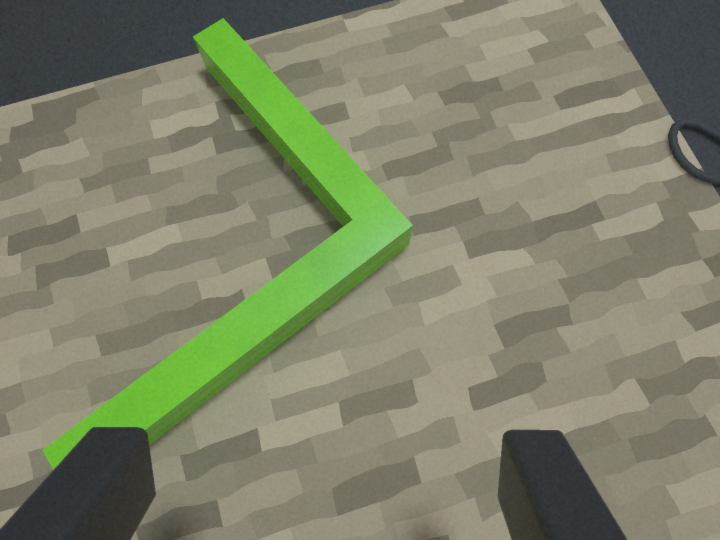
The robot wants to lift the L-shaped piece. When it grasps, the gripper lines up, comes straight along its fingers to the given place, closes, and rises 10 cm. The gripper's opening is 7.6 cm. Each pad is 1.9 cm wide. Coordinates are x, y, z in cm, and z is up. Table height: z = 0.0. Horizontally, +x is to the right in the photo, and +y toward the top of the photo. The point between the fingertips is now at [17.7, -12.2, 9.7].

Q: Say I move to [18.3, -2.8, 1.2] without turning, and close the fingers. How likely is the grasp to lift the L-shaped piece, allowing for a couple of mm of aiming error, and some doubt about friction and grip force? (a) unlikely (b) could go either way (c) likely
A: c

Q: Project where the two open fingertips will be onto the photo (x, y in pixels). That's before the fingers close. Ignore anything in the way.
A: [271, 225] and [448, 225]

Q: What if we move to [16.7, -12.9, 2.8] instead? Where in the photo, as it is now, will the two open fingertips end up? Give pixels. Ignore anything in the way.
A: [202, 478] and [424, 480]

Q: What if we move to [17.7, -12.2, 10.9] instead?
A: [131, 464] and [512, 467]

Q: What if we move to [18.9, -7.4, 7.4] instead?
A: [245, 285] and [507, 285]

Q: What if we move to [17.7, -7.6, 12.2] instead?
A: [133, 228] and [508, 228]

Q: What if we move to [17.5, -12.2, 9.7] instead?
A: [144, 463] and [490, 465]

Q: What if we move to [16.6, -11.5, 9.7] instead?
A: [110, 428] and [448, 430]
